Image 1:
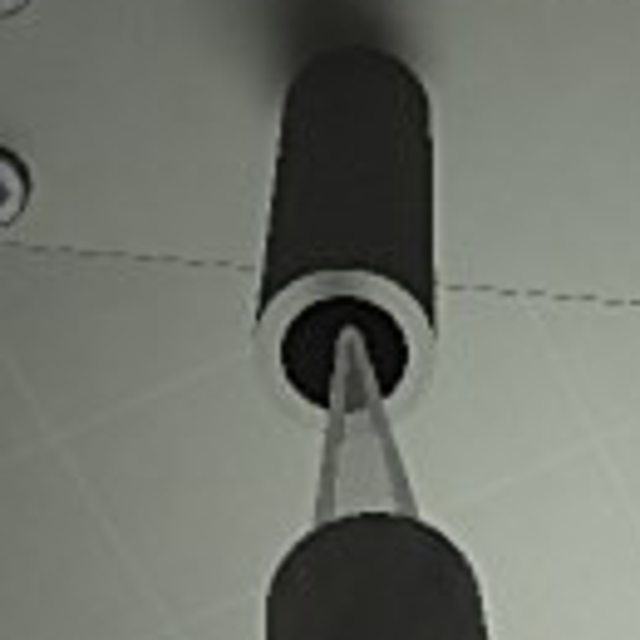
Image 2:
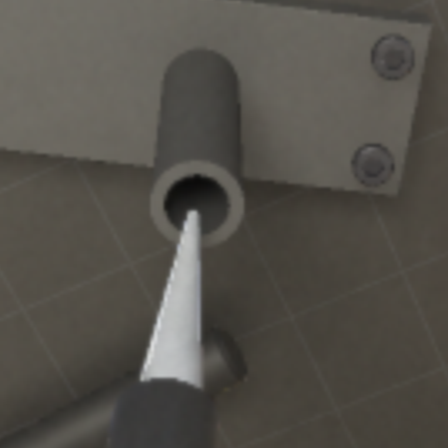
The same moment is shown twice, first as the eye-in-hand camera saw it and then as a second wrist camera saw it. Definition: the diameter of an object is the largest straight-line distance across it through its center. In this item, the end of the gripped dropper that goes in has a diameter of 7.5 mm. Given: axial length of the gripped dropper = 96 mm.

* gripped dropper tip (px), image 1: (350, 337)
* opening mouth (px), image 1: (344, 354)
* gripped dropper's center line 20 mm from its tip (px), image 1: (359, 441)
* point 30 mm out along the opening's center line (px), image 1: (333, 561)
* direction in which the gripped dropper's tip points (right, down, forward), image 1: [-0.12, -0.35, 0.93]
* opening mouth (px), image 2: (197, 205)
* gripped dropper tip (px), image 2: (193, 215)
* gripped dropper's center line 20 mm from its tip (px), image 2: (183, 294)
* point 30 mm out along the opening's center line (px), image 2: (193, 310)
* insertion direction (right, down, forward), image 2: [-0.02, -0.50, 0.86]
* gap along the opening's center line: 0 mm
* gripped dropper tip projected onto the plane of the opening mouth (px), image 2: (193, 214)
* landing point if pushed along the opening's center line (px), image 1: (350, 336)

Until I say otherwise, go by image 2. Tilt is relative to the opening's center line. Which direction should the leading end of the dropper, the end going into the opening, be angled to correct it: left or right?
left

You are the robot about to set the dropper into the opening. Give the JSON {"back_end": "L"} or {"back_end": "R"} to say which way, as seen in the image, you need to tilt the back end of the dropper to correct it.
{"back_end": "R"}

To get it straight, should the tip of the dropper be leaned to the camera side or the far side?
Lean it 5° to the far side.

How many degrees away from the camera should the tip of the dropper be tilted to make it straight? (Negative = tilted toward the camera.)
5°

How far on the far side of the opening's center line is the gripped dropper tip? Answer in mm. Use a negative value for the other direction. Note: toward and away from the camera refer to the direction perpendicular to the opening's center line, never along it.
1
